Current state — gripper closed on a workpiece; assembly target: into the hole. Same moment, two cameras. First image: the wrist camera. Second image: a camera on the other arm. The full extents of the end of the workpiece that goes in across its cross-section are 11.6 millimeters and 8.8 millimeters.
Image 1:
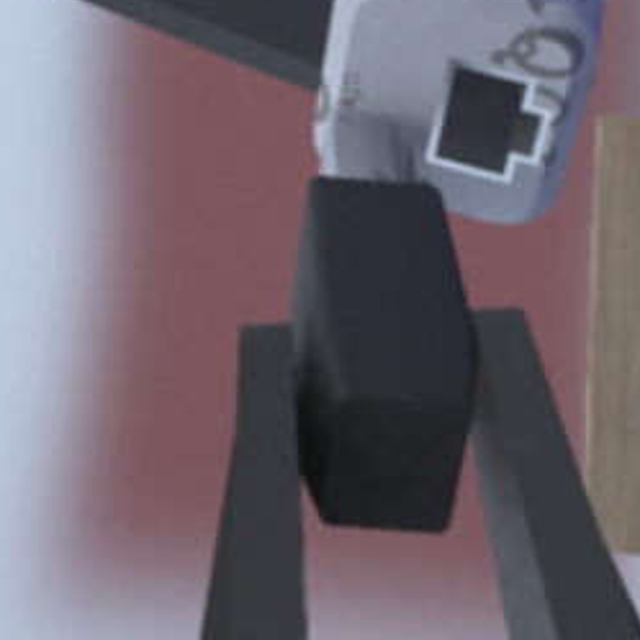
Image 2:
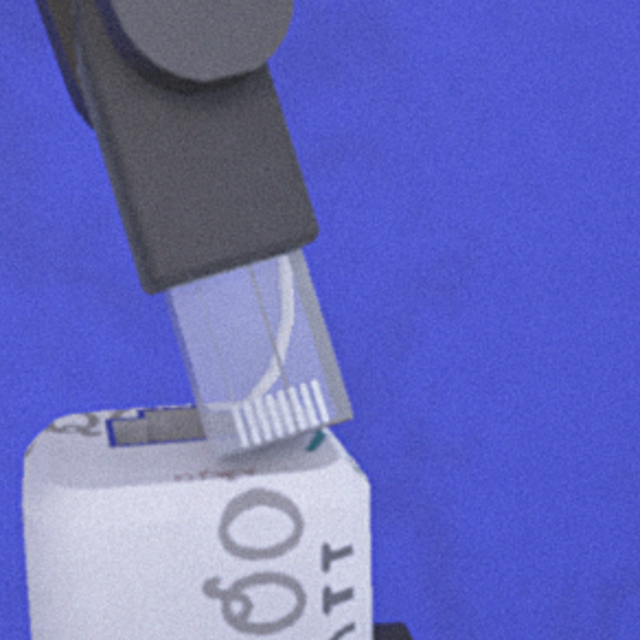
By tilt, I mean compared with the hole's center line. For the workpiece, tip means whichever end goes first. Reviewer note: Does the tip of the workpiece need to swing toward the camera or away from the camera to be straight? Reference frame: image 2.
The tip needs to swing 13° away from the camera.
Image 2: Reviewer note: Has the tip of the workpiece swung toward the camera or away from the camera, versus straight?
The tip has swung 13° toward the camera.
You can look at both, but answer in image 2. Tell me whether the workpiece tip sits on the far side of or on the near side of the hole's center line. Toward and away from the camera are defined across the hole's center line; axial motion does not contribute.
Near side
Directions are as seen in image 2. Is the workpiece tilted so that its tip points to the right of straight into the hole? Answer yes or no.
yes
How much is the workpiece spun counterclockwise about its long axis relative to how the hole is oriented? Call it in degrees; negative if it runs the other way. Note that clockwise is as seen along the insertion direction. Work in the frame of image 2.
1
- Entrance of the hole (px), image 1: [480, 121]
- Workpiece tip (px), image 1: [353, 159]
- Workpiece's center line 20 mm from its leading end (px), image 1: [369, 278]
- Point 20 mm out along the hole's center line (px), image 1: [447, 266]
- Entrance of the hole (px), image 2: [179, 427]
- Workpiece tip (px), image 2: [281, 438]
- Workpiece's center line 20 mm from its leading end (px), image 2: [212, 213]
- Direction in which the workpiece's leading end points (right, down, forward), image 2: [0.29, 0.95, -0.08]
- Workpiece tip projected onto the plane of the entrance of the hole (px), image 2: [282, 462]
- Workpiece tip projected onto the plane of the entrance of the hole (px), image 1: [357, 146]
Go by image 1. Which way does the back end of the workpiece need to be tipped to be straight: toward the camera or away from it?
The back end needs to be tipped away from the camera.
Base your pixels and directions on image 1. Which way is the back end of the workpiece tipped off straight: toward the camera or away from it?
The back end is tipped toward the camera.
